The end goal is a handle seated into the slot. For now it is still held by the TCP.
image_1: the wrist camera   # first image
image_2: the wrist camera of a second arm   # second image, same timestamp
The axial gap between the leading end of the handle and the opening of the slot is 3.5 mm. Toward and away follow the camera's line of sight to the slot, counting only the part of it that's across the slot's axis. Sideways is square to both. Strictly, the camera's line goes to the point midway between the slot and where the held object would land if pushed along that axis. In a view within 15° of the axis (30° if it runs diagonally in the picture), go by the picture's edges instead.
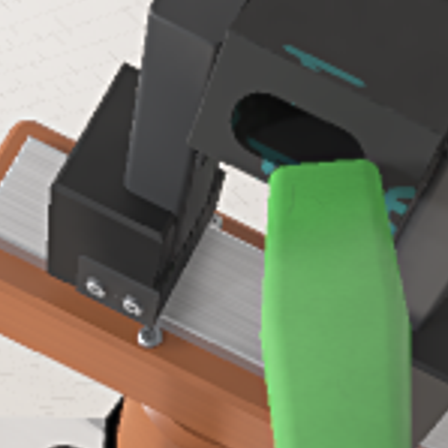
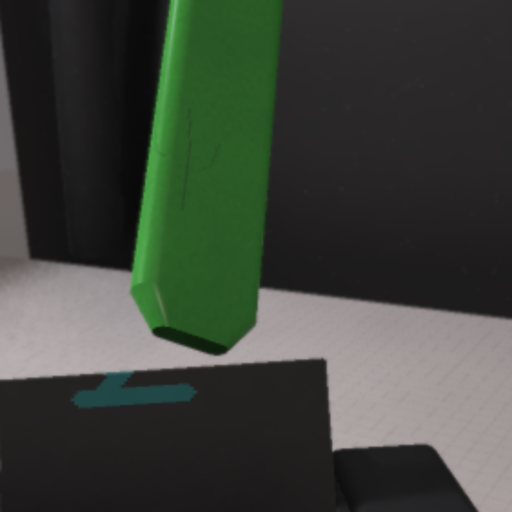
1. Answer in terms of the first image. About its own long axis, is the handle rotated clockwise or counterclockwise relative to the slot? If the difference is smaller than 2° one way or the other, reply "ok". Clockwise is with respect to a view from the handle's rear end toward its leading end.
counterclockwise
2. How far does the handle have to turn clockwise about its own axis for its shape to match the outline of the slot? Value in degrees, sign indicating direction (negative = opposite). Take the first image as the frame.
27
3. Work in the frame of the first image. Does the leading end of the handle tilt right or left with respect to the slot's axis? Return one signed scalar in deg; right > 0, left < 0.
-8
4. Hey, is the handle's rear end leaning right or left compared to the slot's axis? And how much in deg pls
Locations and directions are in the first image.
8° right
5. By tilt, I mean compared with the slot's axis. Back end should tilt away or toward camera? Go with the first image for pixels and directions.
away
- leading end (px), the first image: (323, 173)
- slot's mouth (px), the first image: (297, 142)
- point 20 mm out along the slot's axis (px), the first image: (254, 214)
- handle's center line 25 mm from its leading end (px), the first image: (327, 226)
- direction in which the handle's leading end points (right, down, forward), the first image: [0.03, -0.44, 0.90]
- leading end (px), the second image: (190, 341)
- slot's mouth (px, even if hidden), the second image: (143, 377)
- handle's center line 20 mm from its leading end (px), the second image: (207, 186)
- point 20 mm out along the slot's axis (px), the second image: (131, 194)
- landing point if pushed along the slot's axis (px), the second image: (192, 374)
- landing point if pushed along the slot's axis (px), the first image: (330, 161)
